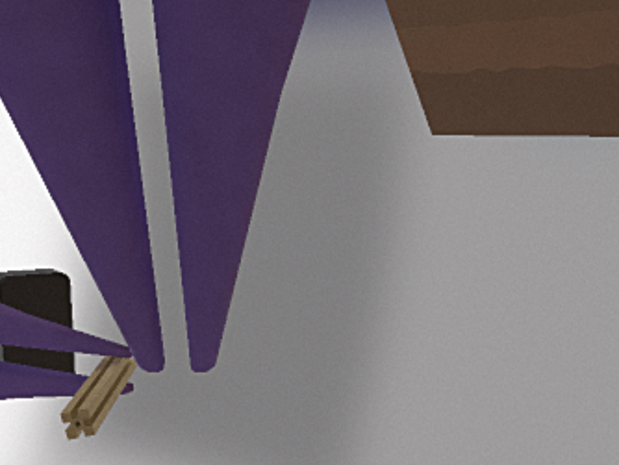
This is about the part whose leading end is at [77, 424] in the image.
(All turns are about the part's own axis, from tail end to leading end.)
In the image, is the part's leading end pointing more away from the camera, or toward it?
Toward
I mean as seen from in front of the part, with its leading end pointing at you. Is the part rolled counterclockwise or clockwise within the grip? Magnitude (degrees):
Counterclockwise, 12.4°
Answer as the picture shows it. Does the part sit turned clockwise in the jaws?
No
